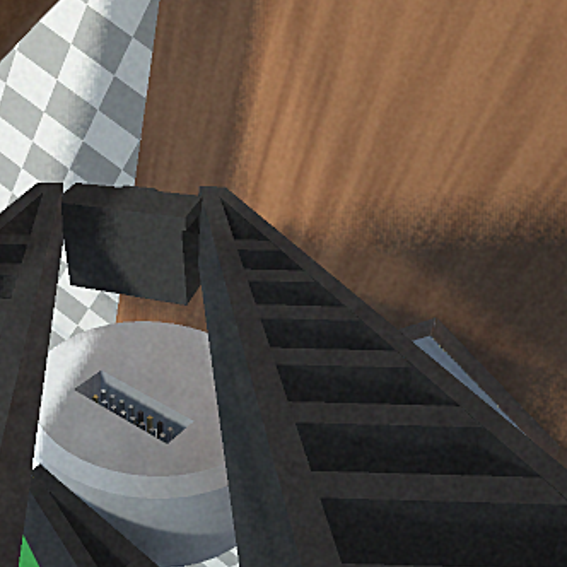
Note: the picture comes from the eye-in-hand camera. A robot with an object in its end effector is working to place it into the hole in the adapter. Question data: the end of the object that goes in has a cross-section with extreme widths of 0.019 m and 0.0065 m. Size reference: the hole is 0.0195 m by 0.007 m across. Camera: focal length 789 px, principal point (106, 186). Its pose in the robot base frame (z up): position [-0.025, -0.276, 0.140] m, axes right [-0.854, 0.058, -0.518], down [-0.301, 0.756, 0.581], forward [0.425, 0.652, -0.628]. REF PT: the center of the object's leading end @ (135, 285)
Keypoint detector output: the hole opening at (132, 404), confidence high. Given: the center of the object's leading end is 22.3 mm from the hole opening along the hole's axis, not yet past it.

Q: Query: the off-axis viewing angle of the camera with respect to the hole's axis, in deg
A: 50.9
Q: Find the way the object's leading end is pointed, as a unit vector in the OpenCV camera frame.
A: [0.10, 0.91, 0.40]
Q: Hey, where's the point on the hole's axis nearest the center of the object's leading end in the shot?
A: (135, 285)
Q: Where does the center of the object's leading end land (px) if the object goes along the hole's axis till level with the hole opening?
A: (131, 404)
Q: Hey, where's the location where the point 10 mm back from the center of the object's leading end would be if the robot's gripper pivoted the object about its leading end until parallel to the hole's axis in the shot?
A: (137, 225)
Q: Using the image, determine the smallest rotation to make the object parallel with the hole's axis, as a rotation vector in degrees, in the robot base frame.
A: [4, 2, -5]
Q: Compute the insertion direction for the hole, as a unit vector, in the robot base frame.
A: [-0.09, 0.95, 0.29]
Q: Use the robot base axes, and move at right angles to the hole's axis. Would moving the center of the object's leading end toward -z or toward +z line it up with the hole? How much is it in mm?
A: 0 mm
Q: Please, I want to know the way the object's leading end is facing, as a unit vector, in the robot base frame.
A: [-0.19, 0.96, 0.22]
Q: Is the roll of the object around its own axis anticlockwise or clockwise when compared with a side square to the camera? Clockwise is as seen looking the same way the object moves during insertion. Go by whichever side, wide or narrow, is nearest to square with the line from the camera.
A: Clockwise
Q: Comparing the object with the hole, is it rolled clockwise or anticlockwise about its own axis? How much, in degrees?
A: 14.6° anticlockwise
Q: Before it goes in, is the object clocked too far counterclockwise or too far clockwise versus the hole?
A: counterclockwise
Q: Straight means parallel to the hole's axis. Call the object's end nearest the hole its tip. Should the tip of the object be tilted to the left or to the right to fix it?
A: The tip should be tilted to the left.
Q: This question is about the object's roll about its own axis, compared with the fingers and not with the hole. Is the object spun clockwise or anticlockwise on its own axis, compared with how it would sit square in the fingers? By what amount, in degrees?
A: 24.9° clockwise
